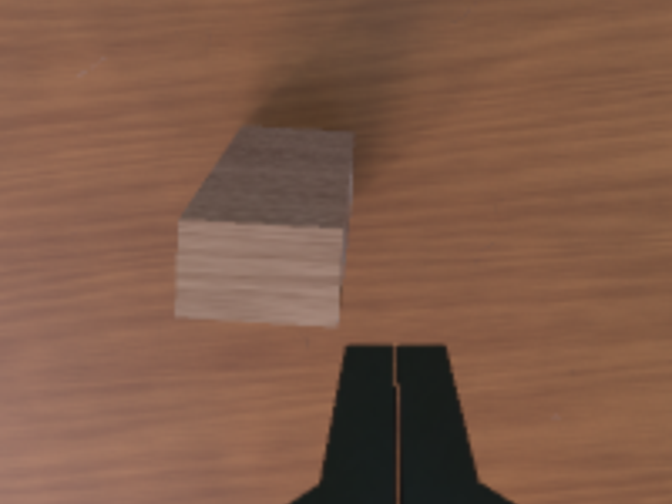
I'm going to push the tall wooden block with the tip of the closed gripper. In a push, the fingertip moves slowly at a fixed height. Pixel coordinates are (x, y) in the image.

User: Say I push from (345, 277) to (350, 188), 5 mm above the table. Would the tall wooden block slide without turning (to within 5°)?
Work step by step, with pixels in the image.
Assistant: In the image, it goes mostly up.
The center of mass is at (281, 208). Projected to the push's height, it's at (295, 167).
The push's line passes right of the center of mass.
Pushing up, right of the center of mass, turns it counterclockwise.
Answer: No
